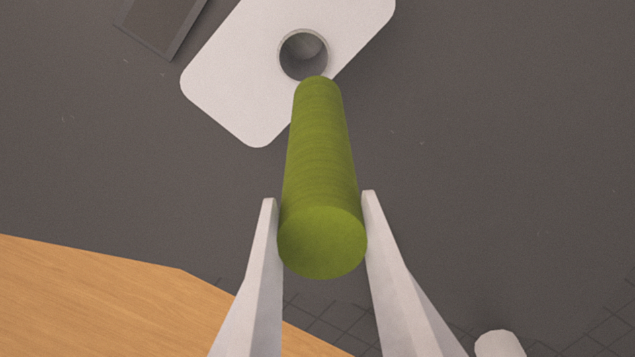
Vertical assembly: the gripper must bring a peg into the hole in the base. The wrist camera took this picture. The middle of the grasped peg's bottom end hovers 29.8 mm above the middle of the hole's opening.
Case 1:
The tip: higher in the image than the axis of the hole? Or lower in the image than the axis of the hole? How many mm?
Lower, 12.0 mm
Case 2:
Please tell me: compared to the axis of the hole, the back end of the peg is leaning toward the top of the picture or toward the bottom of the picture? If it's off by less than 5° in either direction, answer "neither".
neither
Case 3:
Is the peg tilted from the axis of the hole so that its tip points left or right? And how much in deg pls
Right, 2°
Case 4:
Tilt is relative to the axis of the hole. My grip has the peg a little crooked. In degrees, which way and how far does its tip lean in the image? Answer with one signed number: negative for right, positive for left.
-2°
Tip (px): [317, 99]
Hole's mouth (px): [303, 57]
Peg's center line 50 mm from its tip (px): [318, 144]
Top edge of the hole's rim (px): [303, 32]
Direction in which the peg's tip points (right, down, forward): [0.00, -0.47, 0.88]
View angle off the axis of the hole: 13°
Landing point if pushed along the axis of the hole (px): [315, 80]
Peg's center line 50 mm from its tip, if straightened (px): [322, 143]
